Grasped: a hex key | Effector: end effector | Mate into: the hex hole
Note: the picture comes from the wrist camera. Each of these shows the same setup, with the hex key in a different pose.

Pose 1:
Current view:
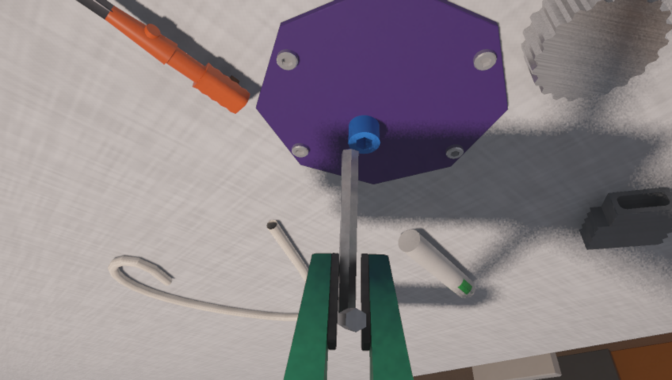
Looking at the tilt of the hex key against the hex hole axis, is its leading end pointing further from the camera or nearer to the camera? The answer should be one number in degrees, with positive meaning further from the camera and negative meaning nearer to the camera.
-19

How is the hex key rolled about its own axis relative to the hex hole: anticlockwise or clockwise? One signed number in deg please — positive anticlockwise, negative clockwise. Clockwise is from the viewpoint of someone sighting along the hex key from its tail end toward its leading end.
-8
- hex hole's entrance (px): x=364, y=143
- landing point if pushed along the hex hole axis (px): x=350, y=146

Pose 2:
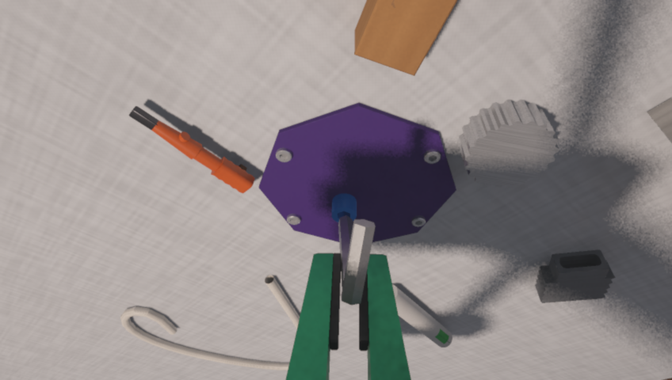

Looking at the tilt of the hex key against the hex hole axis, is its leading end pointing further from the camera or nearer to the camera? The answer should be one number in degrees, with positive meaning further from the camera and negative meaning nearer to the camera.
32

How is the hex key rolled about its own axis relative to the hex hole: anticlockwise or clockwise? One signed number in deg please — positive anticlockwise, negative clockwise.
-9
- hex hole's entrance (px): x=343, y=215
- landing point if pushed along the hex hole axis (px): x=345, y=204

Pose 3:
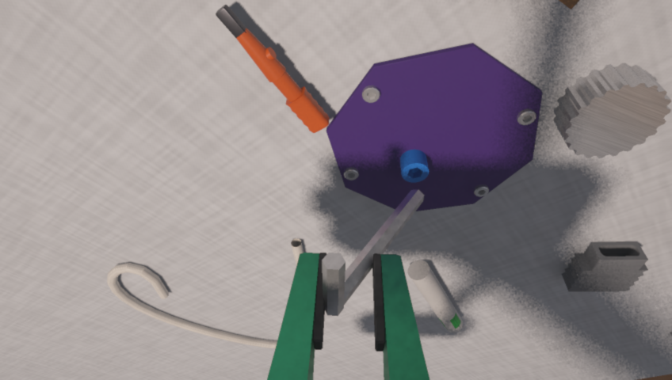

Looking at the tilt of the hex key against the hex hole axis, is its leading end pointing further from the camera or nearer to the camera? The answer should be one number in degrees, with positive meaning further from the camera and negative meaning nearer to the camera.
13

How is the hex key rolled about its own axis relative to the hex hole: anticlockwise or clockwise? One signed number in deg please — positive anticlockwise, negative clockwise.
9
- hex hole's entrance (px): x=415, y=173
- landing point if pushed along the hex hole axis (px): x=413, y=168

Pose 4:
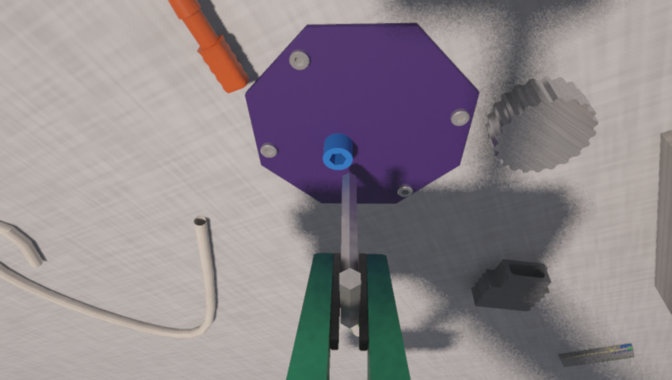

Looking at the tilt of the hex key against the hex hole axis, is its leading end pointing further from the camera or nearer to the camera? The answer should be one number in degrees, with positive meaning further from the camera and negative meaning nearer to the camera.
0

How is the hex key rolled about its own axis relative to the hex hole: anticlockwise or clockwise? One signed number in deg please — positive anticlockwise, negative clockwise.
22
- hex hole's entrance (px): x=337, y=159
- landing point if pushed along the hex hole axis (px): x=349, y=177

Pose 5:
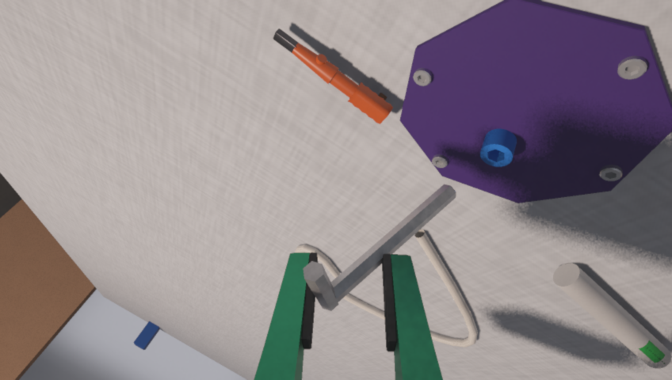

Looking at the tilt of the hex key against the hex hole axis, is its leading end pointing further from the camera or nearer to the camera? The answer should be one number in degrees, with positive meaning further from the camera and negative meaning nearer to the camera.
-7

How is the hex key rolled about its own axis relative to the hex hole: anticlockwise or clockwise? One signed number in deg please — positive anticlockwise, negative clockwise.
-12
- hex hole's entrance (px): x=496, y=155
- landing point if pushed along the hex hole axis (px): x=463, y=153

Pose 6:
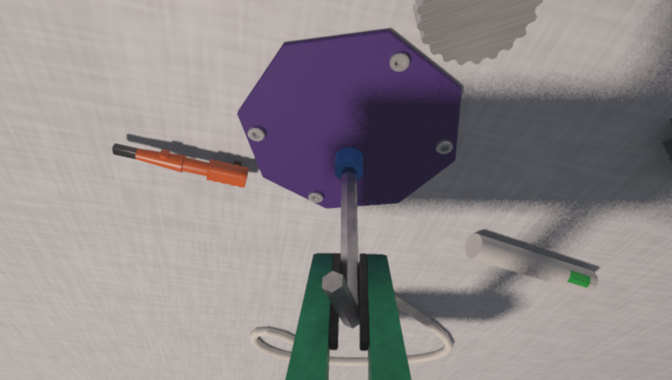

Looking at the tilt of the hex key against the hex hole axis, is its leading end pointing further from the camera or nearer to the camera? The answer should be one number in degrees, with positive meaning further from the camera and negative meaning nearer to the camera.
-1

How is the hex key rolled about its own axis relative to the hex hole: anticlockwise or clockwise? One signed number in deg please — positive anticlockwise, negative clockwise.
-16
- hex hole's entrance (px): x=349, y=172
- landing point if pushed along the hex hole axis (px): x=348, y=172

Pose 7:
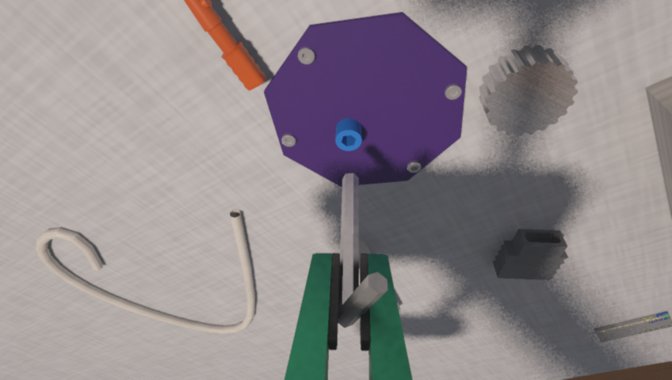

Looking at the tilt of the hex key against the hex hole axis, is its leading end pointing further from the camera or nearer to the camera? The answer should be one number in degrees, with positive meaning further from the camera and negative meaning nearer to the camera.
-2

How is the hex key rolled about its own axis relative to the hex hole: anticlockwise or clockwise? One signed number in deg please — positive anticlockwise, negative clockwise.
-7
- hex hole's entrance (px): x=348, y=140
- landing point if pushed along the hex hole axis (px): x=350, y=143

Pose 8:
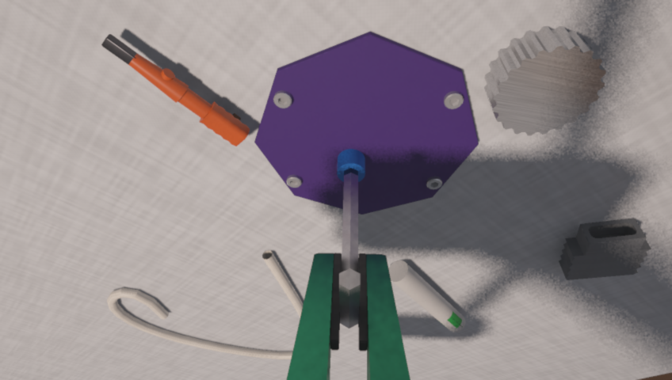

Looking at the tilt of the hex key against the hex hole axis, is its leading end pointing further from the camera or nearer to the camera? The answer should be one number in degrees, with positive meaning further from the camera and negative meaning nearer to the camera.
0

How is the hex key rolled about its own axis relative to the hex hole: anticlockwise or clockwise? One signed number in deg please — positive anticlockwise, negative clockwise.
0
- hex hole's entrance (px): x=351, y=173
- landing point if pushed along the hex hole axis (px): x=351, y=173
